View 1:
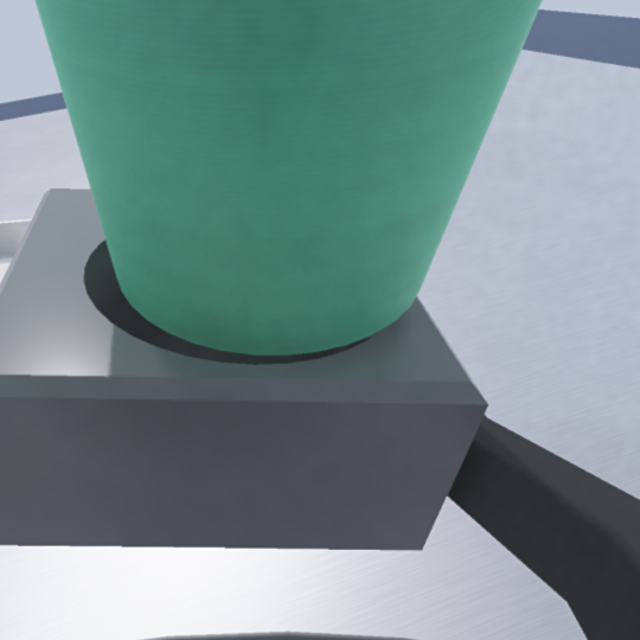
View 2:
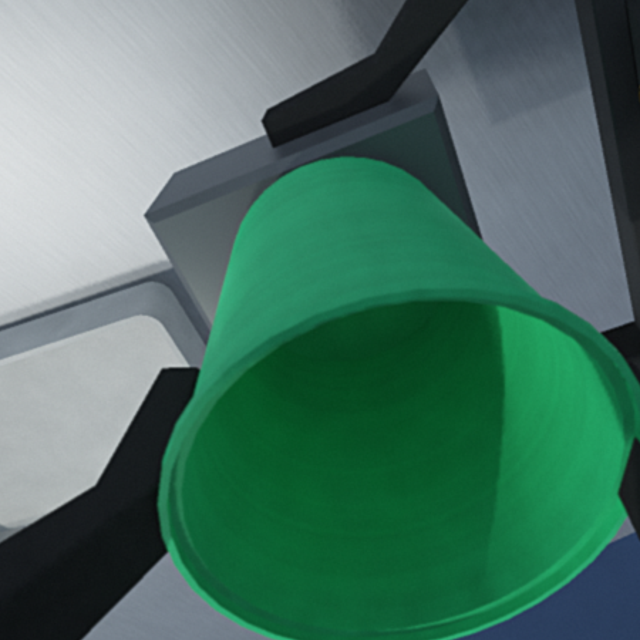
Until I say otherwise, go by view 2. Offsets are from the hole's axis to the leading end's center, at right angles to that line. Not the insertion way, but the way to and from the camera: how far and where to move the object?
4 mm farther from the camera
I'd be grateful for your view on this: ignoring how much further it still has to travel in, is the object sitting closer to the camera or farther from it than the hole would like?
closer
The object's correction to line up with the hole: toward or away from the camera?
Away
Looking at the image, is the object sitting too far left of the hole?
Yes
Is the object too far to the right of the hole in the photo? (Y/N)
N
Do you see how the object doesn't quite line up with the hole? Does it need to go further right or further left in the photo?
It needs to go further right.
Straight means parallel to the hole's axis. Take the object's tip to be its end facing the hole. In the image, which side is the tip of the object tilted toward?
Left
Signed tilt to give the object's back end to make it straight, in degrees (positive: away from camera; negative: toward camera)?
-2.2°
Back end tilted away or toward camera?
away
